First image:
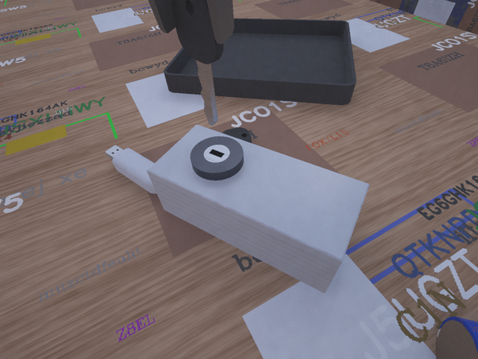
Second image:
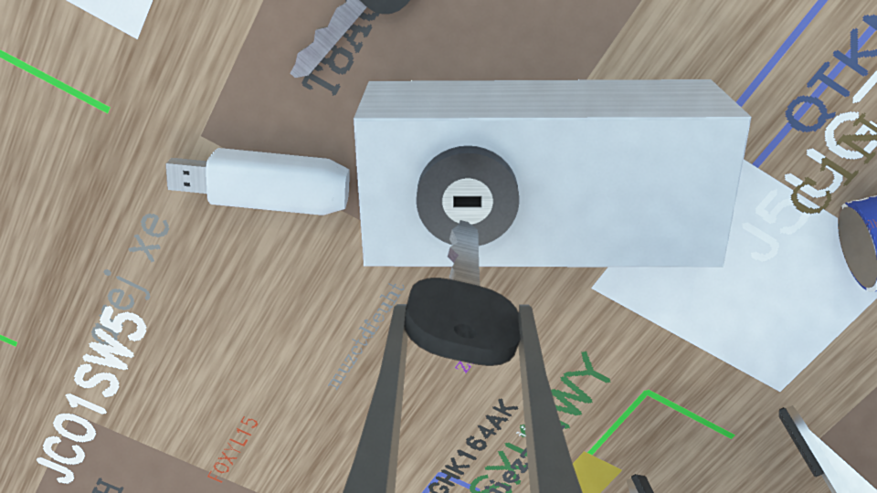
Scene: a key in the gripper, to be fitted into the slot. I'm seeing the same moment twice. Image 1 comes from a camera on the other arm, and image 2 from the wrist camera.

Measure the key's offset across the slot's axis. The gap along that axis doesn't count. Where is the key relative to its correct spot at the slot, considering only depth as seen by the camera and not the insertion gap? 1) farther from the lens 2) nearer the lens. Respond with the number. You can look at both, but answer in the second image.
2
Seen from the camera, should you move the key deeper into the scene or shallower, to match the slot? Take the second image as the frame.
Deeper
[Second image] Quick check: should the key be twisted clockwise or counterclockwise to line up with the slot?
counterclockwise
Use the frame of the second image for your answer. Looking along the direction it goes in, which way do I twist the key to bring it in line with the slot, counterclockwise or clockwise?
Twist it 14.6° counterclockwise.
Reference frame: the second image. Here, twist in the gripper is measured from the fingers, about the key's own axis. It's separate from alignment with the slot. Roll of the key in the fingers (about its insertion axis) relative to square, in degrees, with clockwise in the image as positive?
14.6°
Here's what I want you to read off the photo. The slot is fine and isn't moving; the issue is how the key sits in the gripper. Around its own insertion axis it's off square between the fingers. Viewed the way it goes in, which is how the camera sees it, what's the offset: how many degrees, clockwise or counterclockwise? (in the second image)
14.6 degrees clockwise
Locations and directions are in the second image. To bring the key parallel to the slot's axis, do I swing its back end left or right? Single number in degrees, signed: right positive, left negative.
0.0
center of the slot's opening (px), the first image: (216, 153)
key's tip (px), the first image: (212, 123)
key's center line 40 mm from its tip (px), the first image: (196, 19)
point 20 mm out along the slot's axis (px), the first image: (211, 117)
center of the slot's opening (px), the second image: (467, 201)
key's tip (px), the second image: (462, 225)
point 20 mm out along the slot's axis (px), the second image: (468, 239)
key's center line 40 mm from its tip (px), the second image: (462, 326)
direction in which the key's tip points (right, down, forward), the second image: [0.03, -0.46, 0.89]
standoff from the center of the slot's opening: 15.6 mm
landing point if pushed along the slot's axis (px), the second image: (462, 196)
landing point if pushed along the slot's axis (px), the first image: (216, 150)
